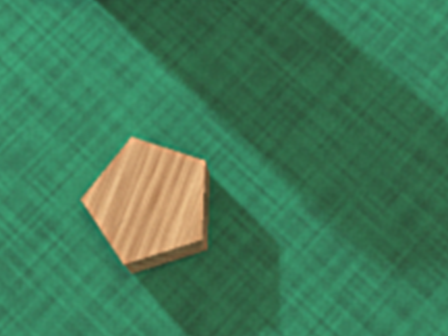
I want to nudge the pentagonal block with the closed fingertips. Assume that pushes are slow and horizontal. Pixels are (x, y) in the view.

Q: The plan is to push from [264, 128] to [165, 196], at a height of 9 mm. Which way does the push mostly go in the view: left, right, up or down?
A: left

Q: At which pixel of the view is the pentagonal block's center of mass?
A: [152, 205]

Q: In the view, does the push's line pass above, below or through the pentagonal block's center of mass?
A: Through it

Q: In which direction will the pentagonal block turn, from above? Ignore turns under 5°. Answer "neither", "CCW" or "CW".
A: neither
